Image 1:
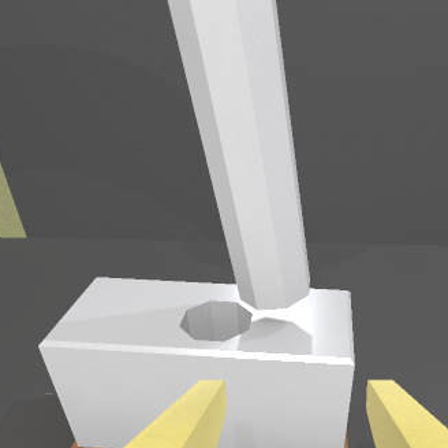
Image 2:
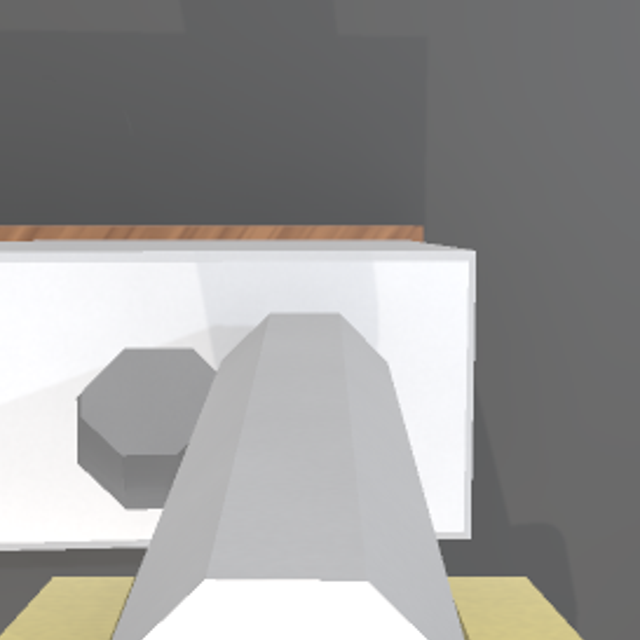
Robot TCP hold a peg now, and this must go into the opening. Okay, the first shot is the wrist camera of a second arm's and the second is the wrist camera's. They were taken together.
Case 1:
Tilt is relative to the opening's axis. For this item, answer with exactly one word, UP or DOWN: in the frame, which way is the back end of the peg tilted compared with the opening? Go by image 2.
DOWN
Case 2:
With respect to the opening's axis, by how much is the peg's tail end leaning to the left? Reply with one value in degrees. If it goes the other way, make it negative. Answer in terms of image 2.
8
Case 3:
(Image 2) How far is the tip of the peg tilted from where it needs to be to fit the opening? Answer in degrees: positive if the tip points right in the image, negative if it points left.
+8°
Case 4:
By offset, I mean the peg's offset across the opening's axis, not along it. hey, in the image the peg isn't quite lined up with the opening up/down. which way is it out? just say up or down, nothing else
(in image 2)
up
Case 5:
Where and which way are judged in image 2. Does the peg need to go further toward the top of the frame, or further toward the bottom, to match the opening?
Further toward the bottom
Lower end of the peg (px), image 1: [275, 289]
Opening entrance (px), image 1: [216, 319]
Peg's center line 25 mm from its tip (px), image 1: [262, 217]
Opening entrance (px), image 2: [159, 429]
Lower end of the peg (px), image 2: [304, 395]
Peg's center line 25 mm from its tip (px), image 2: [302, 434]
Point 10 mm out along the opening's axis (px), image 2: [162, 440]
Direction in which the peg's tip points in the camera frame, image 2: [0.02, -0.19, 0.98]
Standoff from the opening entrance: 9.4 mm
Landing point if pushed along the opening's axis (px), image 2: [295, 386]
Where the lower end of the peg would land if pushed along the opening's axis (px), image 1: [275, 313]
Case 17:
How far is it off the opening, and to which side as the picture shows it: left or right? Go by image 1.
19.6 mm to the right
